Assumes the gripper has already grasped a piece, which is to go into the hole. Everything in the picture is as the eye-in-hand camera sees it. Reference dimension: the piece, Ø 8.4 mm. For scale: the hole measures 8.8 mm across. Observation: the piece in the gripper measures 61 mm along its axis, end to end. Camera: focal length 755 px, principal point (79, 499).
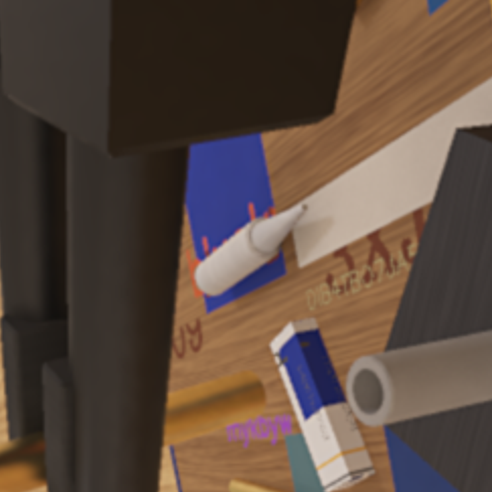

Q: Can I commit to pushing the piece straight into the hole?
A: Not yet. Swing the piece's back end 5 degrees toward the top of the picture and 6 degrees further from the camera, pivoting on its tip. Shift the piece 4.1 mm toward the bottom of the picture and 1.7 mm further from the camera. Then slide it straight in.
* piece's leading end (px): (250, 393)
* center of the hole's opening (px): (367, 391)
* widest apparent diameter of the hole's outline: 47 px
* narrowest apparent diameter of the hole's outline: 30 px
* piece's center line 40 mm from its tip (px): (45, 458)
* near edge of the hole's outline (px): (383, 389)
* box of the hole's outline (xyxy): [352, 368, 383, 414]
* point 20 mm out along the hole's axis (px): (274, 412)
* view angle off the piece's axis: 55 degrees
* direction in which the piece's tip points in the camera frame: [0.89, -0.30, 0.35]
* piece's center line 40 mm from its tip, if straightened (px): (33, 438)
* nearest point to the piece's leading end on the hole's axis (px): (250, 417)
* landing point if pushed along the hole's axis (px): (369, 369)
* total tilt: 7 degrees
